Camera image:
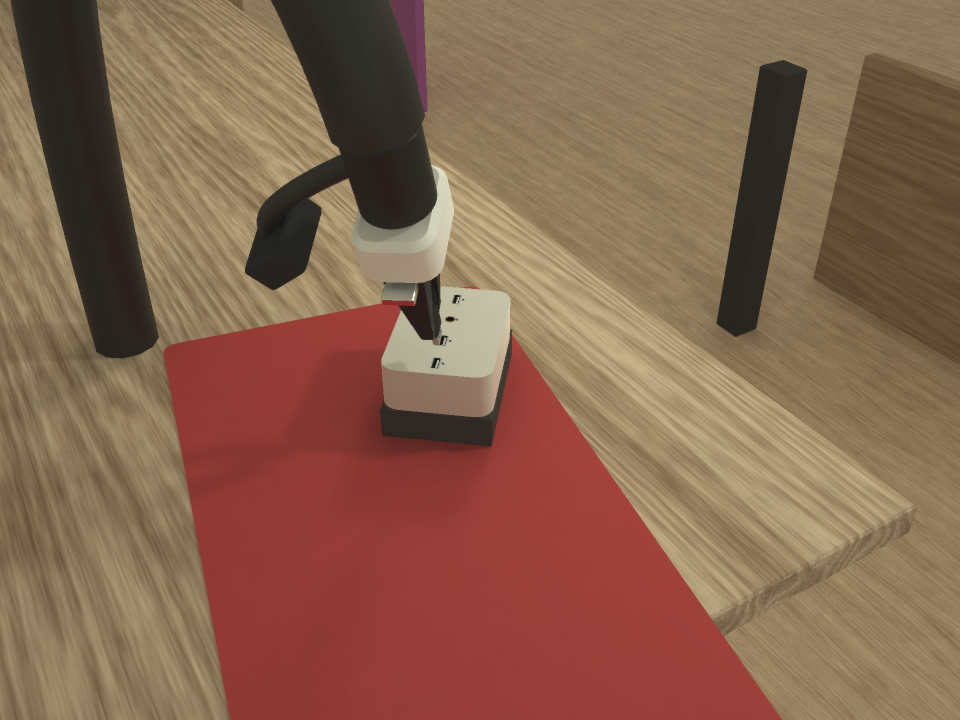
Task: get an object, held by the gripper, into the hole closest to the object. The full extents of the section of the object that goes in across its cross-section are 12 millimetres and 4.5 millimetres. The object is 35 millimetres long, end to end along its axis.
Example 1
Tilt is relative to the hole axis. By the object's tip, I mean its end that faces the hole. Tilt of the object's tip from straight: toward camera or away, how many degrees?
Away, 19°
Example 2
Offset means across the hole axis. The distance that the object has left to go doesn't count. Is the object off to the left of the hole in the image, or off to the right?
It's off to the right.
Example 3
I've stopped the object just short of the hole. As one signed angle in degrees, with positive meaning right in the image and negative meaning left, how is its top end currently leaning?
-8°
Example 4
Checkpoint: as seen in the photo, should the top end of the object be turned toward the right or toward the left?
right
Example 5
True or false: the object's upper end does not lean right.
true
